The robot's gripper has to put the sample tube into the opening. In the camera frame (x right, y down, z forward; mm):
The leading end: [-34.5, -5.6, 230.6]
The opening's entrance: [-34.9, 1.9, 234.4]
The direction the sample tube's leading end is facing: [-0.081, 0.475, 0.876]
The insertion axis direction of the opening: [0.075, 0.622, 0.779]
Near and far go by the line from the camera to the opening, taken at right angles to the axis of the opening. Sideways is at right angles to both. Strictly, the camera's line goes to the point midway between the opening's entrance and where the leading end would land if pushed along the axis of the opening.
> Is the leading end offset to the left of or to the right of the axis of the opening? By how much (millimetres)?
2 mm right
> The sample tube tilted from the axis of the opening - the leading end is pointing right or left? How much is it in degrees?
5° left
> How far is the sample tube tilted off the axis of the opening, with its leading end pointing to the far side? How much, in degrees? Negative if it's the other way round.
12
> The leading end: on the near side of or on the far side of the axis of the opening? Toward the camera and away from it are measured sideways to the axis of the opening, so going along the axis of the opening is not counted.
far side
